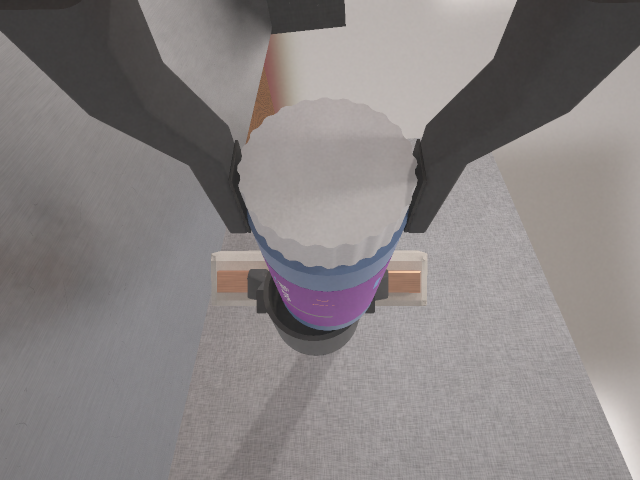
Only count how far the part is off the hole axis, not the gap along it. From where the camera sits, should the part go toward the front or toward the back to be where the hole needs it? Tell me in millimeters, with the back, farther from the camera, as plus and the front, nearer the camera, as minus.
+0.9 mm

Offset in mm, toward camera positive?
0.9 mm

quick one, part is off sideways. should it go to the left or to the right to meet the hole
to the left

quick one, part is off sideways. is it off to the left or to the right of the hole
to the right

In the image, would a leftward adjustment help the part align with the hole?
Yes

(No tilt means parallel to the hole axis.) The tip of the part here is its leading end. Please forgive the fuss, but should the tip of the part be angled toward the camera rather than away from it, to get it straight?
Yes

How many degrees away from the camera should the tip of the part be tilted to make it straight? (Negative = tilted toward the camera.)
-3°
